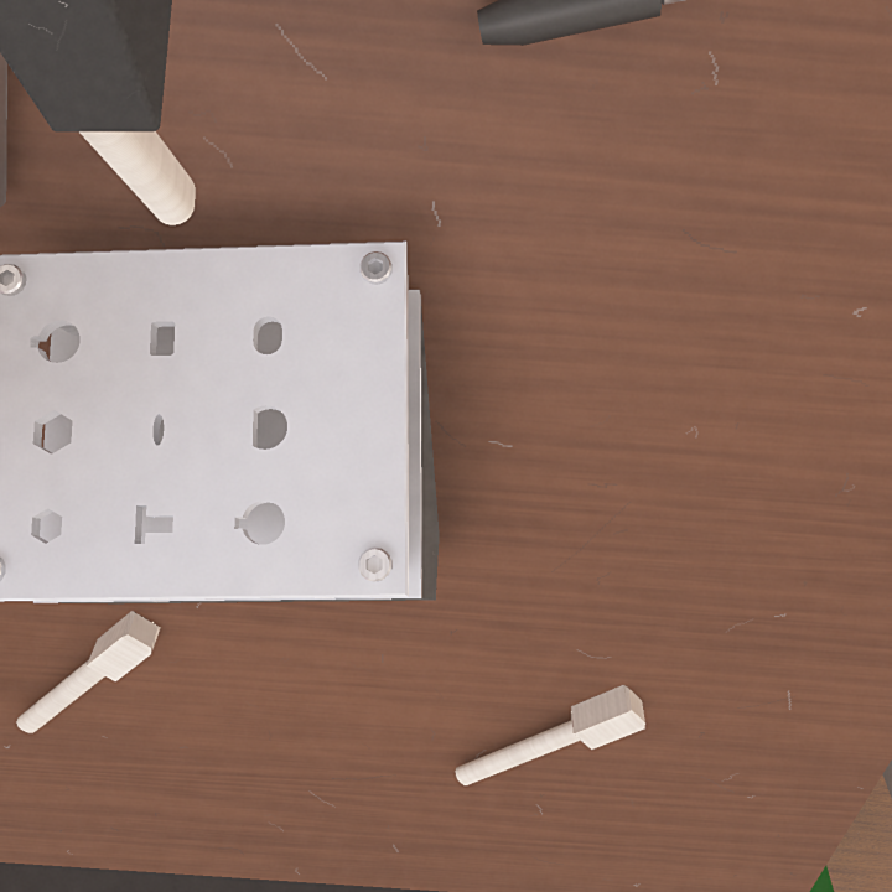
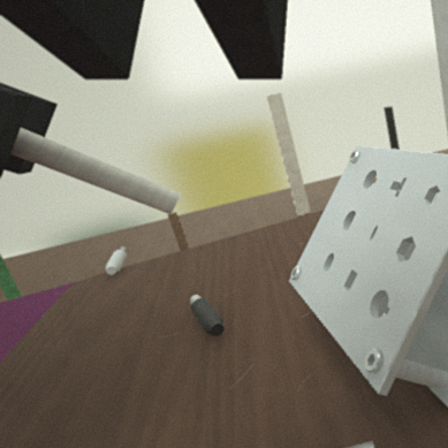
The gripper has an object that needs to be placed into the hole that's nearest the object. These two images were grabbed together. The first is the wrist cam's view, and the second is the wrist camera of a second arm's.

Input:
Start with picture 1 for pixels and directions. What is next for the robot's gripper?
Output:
Shift the object 1.7 mm left and 1.6 mm toward the bottom of the picture. Then push it straight in.
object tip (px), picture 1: (174, 198)
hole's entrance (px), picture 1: (267, 335)
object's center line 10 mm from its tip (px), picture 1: (143, 161)
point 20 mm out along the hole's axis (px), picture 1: (237, 300)
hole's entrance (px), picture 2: (328, 262)
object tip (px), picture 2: (175, 204)
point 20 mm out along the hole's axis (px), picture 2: (280, 242)
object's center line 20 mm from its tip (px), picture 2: (102, 175)
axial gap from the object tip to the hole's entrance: 55.0 mm
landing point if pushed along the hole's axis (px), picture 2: (325, 264)
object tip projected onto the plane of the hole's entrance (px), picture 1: (277, 326)
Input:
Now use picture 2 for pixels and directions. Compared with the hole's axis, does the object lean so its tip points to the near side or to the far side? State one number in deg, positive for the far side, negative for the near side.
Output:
1
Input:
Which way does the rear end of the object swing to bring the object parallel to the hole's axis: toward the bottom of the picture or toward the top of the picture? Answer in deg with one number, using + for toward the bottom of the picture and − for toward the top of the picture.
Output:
0
